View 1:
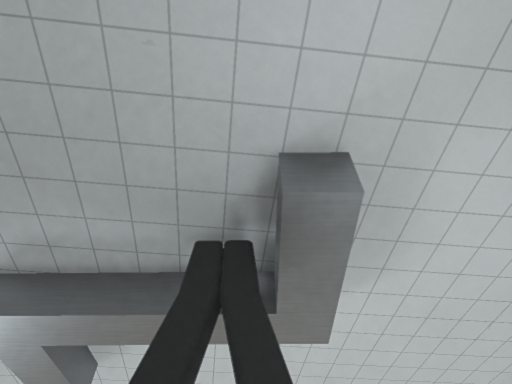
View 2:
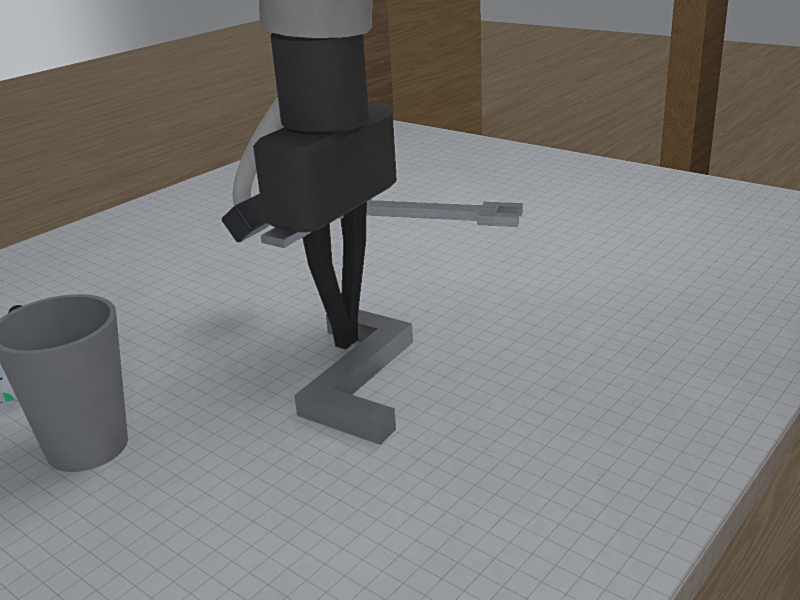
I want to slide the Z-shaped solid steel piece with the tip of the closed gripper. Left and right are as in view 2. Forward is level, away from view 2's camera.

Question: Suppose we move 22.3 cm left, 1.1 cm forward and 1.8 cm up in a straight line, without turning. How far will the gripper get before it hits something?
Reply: All the way
